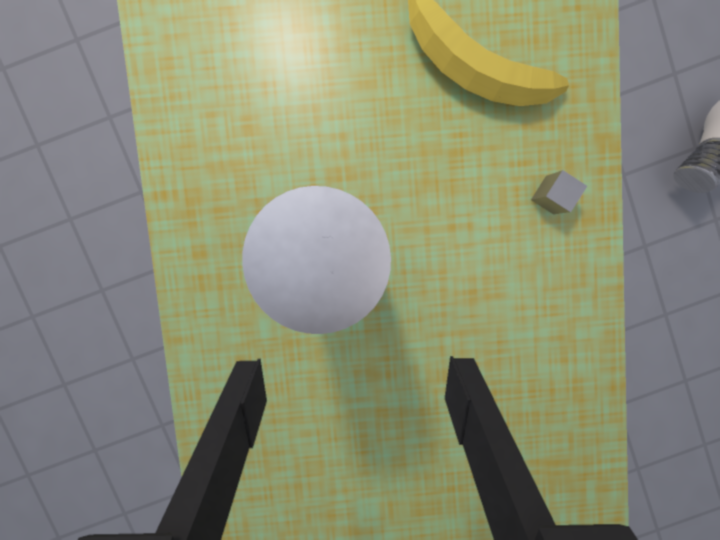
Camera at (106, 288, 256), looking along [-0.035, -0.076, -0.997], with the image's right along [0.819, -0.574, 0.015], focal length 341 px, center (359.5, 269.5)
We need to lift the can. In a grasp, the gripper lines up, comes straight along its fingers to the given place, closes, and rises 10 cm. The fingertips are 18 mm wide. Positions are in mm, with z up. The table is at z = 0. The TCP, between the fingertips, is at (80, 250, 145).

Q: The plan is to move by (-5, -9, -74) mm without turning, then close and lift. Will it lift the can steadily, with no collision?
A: No.

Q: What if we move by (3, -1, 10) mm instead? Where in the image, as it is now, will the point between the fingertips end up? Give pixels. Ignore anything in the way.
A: (365, 388)

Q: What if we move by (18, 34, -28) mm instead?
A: (344, 261)

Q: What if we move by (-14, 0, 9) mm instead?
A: (317, 416)

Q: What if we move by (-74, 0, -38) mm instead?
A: (221, 438)
